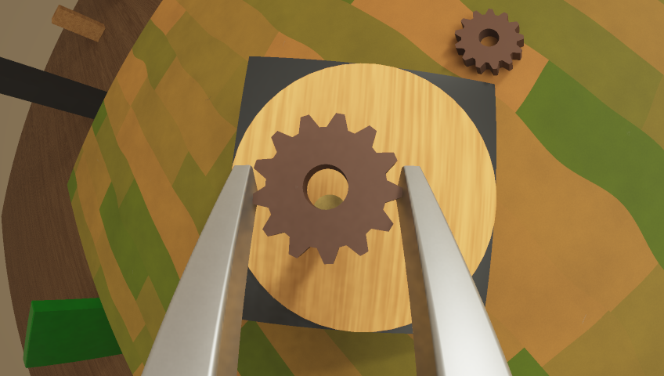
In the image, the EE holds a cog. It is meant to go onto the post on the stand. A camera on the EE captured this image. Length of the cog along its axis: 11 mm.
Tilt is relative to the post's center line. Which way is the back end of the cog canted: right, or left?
It's canted left.
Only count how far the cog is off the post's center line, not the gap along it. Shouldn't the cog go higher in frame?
No
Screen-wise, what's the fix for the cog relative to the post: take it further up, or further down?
Take it further down on the screen.
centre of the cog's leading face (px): (327, 189)
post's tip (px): (329, 211)
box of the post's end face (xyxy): [312, 194, 347, 228]
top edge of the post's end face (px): (329, 194)
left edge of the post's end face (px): (312, 211)
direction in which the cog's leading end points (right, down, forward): [0.06, 0.09, 0.99]
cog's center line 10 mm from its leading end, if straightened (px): (327, 186)
